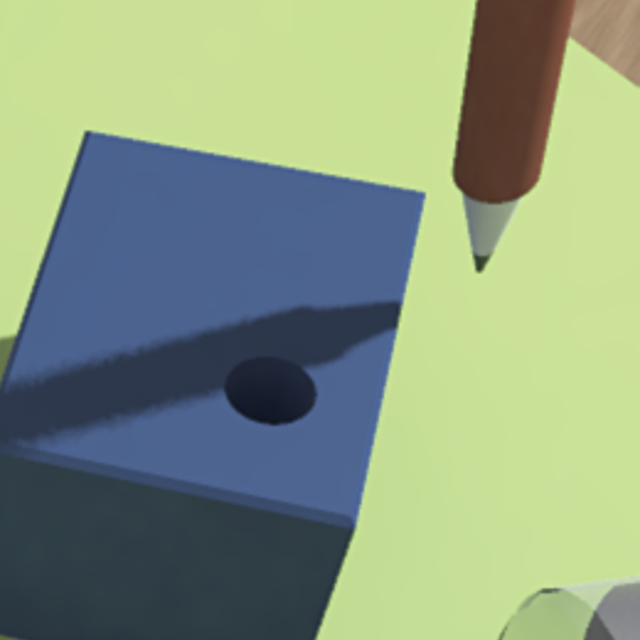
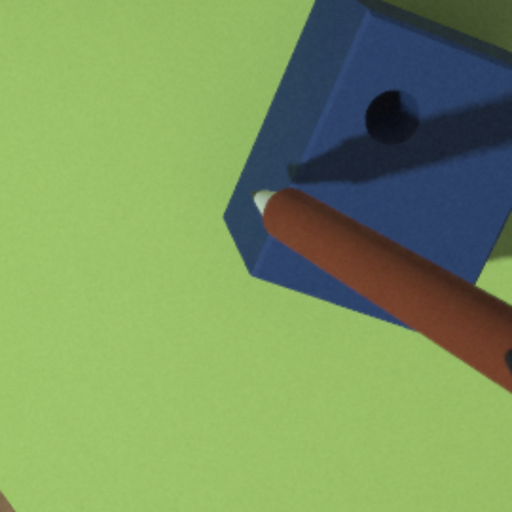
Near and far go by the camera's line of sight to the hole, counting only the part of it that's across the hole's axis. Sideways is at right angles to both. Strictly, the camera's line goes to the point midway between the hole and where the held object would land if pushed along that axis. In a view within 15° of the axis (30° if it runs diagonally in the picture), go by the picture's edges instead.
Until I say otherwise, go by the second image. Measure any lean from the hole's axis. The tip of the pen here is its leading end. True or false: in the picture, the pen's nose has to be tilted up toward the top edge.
True
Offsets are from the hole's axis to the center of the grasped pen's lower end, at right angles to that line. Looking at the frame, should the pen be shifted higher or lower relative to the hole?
Higher
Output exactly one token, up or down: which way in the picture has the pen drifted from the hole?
down
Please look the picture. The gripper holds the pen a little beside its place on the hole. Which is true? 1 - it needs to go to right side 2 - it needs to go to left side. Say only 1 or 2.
1
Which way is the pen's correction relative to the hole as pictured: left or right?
Right
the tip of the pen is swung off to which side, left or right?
left
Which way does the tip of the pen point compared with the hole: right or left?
Left
